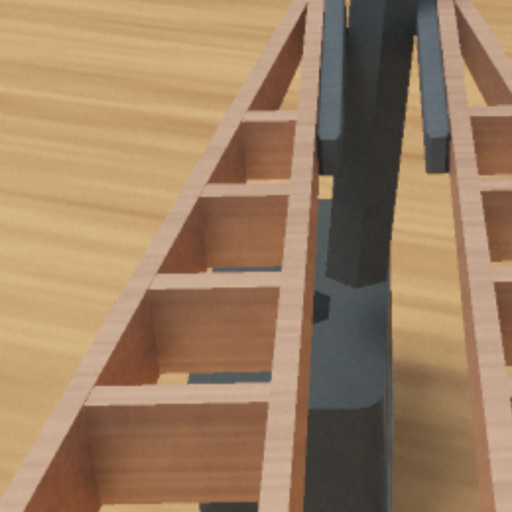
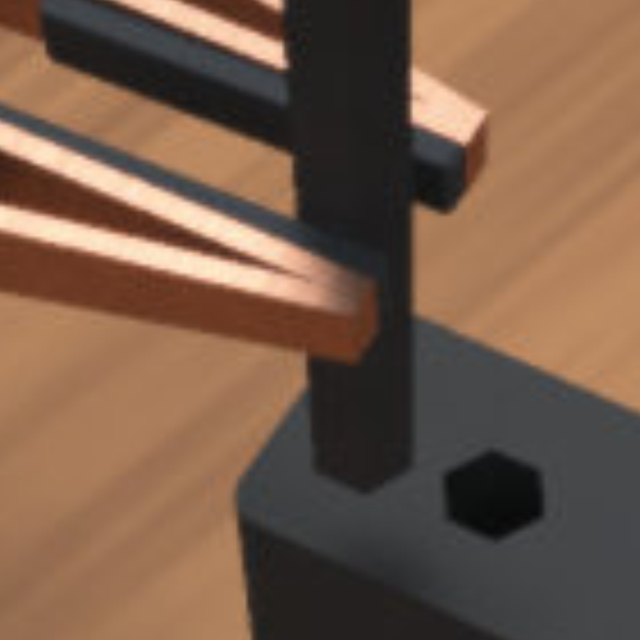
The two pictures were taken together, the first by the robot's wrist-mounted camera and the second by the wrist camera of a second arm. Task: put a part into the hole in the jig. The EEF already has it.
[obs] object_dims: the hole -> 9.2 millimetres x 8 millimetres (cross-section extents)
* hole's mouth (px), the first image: (300, 307)
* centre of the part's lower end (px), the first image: (355, 269)
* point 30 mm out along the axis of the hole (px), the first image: (288, 117)
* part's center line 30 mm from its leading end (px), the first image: (378, 52)
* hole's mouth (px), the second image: (493, 495)
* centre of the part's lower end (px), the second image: (363, 445)
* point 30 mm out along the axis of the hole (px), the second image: (495, 256)
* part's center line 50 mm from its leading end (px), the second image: (348, 62)
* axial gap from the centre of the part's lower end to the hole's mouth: 11.9 mm
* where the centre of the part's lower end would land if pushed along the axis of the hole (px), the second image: (367, 532)
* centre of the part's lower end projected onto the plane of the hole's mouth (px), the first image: (358, 343)

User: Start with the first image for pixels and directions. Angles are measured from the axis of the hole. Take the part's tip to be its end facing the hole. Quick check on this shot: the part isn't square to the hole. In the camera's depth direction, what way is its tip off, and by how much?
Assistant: Toward the camera, 4.1°

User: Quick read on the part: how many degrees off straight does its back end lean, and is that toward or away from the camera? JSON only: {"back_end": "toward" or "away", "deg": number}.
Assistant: {"back_end": "away", "deg": 4.1}

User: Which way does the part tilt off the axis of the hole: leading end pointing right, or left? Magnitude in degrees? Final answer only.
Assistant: left, 6.9 degrees

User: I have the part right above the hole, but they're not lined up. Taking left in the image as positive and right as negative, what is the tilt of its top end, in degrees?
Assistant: -6.9°

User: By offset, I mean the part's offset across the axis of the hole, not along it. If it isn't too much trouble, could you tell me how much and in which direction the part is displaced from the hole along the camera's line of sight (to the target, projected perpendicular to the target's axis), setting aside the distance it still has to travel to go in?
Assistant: 7.8 mm toward the camera

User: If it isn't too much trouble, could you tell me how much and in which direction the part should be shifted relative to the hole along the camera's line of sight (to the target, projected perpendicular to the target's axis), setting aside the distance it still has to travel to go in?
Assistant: 7.8 mm away from the camera

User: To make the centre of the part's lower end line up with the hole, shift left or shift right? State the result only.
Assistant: left

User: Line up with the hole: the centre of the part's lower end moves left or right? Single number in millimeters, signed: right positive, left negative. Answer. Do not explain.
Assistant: -7.5

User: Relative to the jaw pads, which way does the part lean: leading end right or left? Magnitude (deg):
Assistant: left, 6.7 degrees

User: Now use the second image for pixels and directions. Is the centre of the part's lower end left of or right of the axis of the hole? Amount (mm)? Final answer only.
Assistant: left, 10.3 mm

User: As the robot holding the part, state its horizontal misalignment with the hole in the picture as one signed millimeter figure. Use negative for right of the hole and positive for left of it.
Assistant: +10.3 mm

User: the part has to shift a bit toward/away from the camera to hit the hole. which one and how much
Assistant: away, 3.4 mm
